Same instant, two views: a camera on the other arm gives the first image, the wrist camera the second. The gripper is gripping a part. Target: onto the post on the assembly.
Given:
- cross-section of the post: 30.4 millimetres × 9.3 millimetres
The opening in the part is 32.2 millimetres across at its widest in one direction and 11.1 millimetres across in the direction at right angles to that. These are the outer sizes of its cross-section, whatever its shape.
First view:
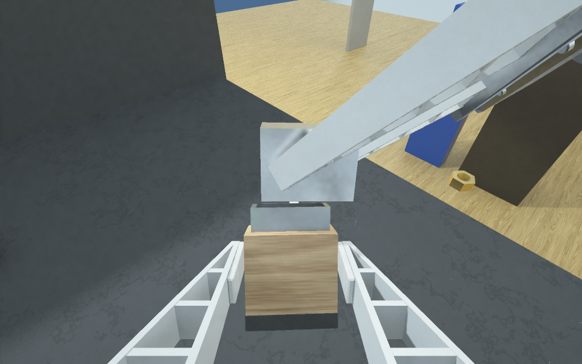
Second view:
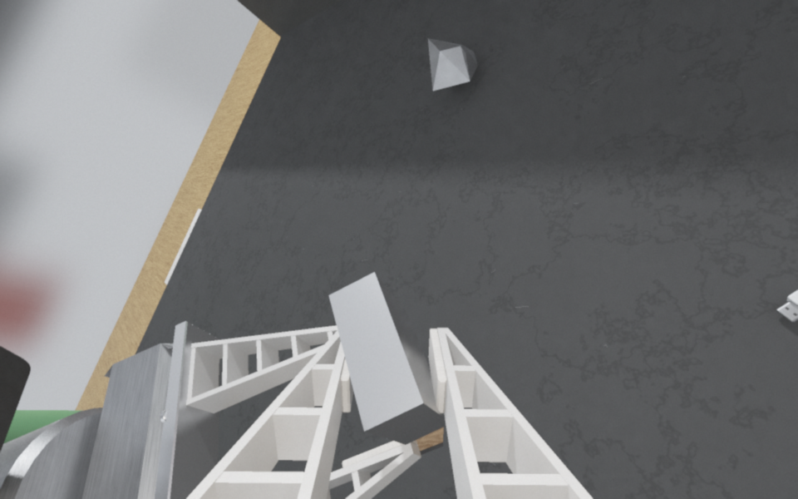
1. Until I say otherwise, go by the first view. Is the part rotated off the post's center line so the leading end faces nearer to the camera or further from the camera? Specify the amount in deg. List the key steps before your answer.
If it were straight, the part would be seen about 82° from end-on
It's seen about 67° from end-on
Its tail end leans 82 - 67 = 15° nearer to the camera, so its leading end points further from the camera
Answer: further, 15 degrees
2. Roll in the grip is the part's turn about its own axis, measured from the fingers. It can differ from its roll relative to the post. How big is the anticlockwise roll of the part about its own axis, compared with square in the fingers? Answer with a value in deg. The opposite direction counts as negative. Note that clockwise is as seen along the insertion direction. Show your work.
Across its leading end, its midline runs from (262, 194) to (348, 194)
Square in the fingers, that would run from (265, 189) to (349, 201)
So it's rolled about 20° anticlockwise
Answer: 20
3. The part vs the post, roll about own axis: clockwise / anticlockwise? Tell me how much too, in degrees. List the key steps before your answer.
Across its leading end, its midline runs from (262, 194) to (348, 194)
Matched to the post, that would run from (262, 194) to (348, 195)
So it's rolled about 1° anticlockwise
Answer: anticlockwise, 1 degree
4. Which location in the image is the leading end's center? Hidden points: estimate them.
(305, 194)
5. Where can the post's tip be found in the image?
(290, 205)
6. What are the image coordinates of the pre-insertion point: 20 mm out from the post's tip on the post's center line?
(289, 154)
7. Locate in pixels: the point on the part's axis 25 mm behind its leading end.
(308, 131)
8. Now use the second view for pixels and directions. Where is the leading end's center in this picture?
(406, 372)
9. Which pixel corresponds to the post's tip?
(400, 358)
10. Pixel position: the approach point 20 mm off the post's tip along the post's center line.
(394, 328)
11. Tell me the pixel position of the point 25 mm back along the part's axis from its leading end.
(373, 345)
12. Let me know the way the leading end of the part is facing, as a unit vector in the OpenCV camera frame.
[0.33, 0.52, 0.79]
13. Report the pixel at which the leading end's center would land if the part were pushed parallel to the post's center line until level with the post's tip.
(407, 377)
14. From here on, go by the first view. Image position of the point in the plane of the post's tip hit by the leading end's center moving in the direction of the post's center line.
(305, 204)
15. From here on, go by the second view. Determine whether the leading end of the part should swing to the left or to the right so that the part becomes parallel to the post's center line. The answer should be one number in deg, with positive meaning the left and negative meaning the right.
15
